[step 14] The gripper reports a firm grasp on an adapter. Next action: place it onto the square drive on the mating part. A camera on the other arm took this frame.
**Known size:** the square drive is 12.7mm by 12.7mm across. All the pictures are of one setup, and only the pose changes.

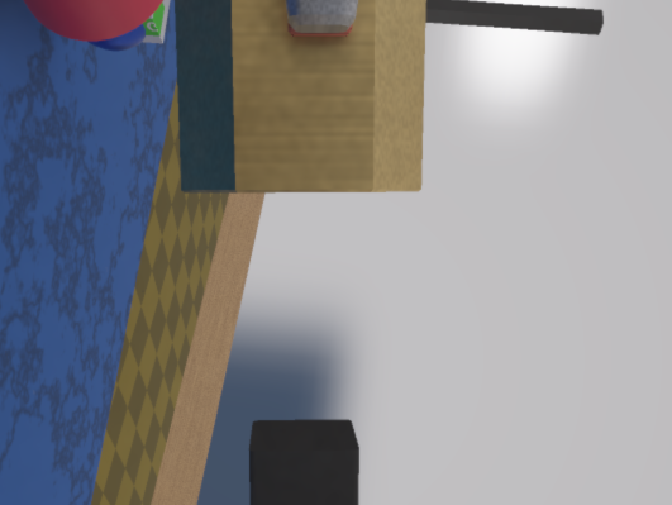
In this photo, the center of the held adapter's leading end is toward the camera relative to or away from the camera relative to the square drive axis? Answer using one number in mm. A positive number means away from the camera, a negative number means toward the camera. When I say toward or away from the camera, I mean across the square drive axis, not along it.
0.0

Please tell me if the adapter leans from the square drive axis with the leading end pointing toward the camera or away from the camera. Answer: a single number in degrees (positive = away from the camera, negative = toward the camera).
0.0

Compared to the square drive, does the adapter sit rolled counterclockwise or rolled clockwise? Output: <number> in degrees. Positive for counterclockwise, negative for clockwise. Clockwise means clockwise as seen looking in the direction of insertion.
0.0
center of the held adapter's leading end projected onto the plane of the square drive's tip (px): [303, 434]

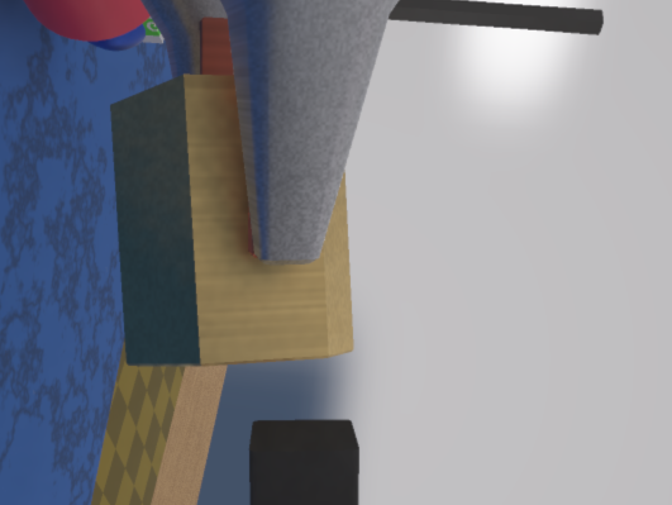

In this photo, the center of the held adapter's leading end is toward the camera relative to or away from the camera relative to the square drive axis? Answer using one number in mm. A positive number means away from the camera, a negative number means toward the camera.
0.0

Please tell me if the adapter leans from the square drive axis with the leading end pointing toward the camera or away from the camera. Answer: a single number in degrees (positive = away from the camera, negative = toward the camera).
-9.1

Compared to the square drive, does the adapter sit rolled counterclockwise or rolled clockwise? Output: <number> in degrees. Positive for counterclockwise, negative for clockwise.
14.1
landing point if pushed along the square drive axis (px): [246, 435]

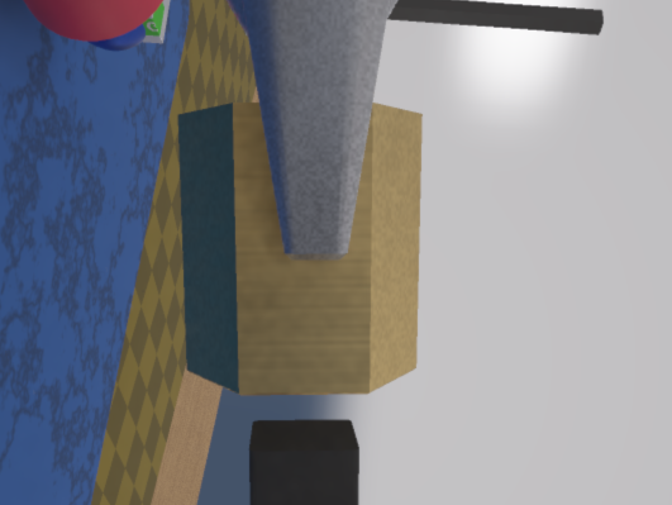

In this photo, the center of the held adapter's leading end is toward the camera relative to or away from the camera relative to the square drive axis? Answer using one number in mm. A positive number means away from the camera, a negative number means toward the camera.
0.0

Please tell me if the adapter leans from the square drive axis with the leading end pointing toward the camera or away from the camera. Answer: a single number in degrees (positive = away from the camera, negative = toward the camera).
-0.2

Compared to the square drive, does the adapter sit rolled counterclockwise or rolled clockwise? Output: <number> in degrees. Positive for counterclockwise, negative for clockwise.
0.0
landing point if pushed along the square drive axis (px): [302, 434]

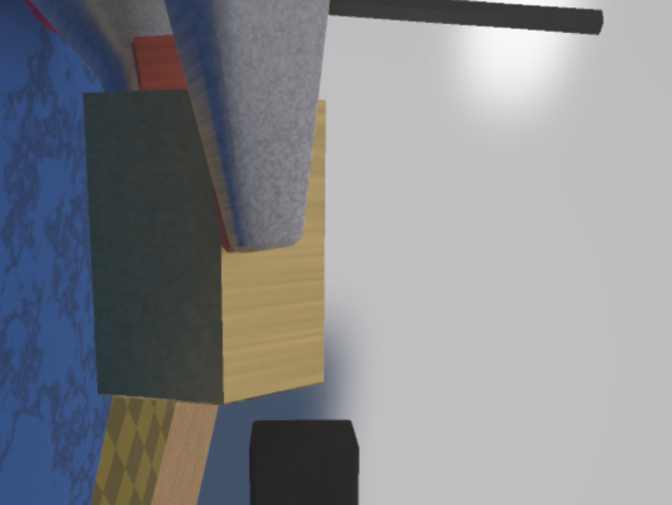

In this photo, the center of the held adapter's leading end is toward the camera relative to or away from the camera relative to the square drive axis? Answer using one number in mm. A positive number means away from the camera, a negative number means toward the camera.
-4.4

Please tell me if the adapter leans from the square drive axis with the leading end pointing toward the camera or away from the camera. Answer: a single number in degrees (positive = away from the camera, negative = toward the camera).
-0.2
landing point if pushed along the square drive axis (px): [208, 447]

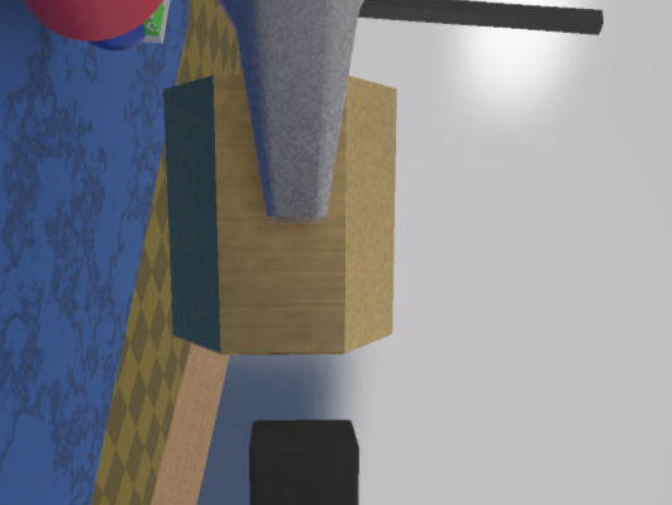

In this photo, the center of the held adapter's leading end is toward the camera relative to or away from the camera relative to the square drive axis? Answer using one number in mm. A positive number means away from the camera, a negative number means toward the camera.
5.3

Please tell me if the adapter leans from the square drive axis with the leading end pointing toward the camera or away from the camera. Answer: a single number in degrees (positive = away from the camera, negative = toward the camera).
0.0

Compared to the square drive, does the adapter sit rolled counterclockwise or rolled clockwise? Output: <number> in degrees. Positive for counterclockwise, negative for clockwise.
0.0
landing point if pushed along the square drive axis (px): [284, 422]

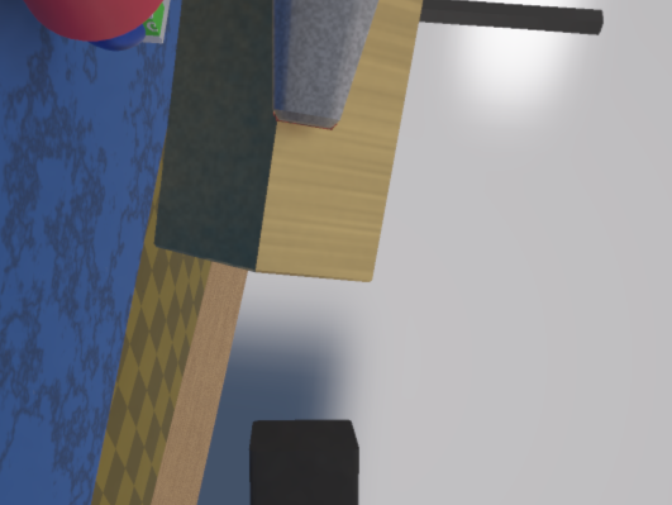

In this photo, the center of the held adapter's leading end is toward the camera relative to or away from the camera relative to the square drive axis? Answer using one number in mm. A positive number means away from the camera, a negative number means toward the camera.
-0.3

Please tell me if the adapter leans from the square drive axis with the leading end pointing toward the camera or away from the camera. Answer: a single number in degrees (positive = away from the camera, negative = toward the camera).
2.2

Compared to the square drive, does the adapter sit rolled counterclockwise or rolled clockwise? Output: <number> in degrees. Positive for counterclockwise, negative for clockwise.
25.7
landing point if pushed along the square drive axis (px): [270, 435]
